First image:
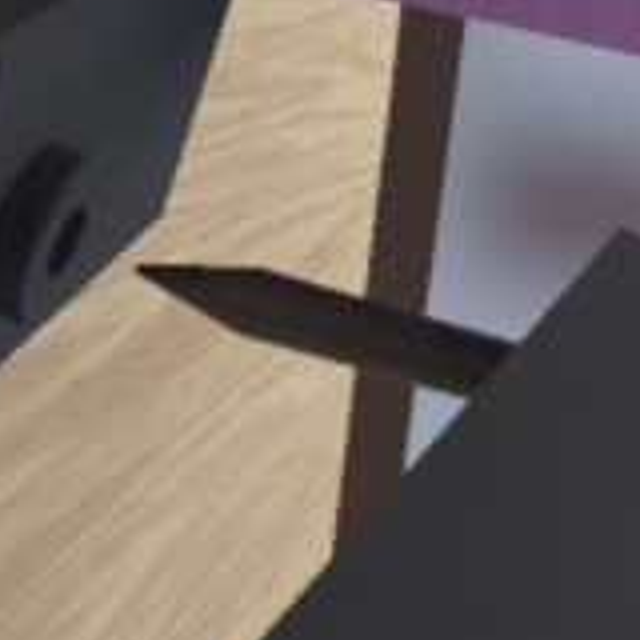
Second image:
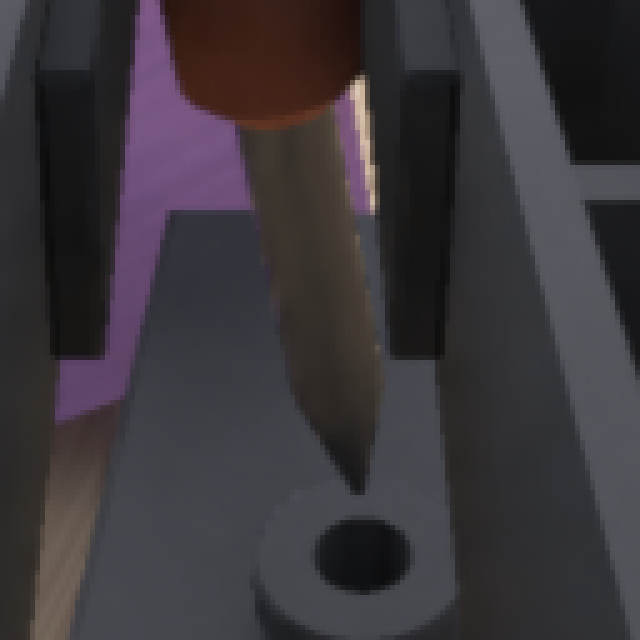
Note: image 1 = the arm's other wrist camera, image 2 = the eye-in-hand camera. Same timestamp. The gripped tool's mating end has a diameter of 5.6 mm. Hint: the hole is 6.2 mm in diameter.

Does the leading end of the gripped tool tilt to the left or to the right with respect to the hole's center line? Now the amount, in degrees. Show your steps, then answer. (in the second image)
Leading end at [358, 491]
30 mm back along its center line: [277, 80]
If it were straight, that would be at [340, 80]
The difference has a component of 63.0 px to the left
At about 18.48 px/mm, that's 63.0 / 18.48 = 3.4 mm
Its tail end leans asin(3.4 / 30) = 7° that way, so its leading end points to the right
=> Right, 7°
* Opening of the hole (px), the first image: [66, 242]
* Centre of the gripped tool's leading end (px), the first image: [136, 268]
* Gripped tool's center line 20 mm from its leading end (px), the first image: [397, 344]
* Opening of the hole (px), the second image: [362, 554]
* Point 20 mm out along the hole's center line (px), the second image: [351, 303]
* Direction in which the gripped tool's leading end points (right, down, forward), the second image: [0.17, 0.88, 0.44]
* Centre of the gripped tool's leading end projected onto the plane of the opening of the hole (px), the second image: [361, 552]
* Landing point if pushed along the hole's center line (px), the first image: [67, 241]

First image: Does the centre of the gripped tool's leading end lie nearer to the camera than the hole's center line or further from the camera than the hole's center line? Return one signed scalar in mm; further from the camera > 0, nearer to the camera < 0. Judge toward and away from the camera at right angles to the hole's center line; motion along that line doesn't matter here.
+0.1

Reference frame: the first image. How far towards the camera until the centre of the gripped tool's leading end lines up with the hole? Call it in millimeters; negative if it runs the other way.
+0.1
